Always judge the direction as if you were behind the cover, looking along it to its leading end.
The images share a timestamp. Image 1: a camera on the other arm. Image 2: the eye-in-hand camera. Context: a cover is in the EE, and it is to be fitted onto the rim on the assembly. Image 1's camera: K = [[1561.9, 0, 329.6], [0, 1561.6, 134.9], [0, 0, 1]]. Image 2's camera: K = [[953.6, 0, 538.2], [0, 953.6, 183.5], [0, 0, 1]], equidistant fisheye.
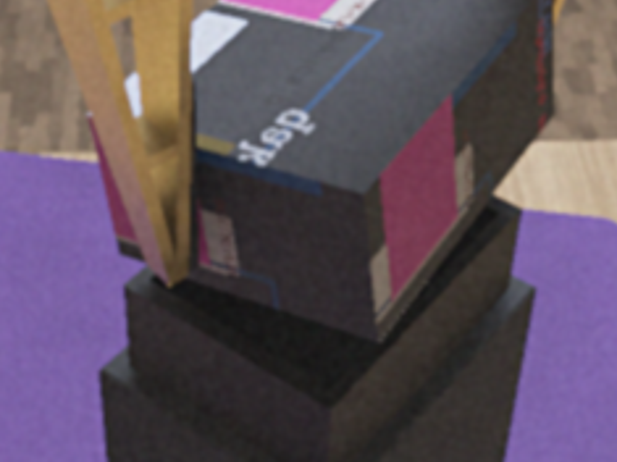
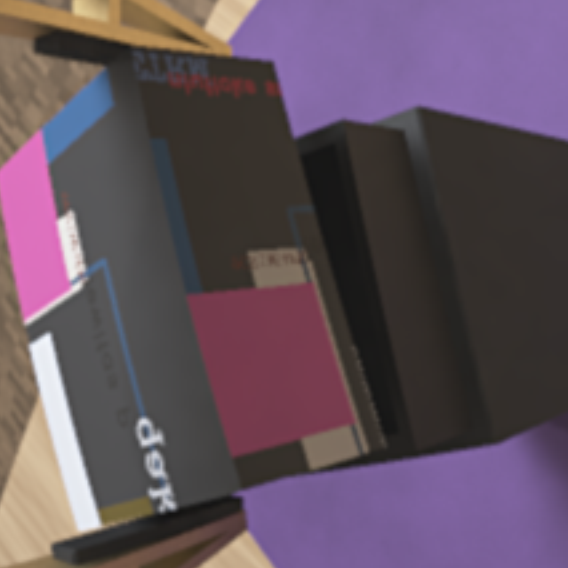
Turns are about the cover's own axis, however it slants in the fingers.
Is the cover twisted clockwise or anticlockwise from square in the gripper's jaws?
Anticlockwise

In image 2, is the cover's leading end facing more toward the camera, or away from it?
Away

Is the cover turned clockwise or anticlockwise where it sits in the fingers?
Anticlockwise
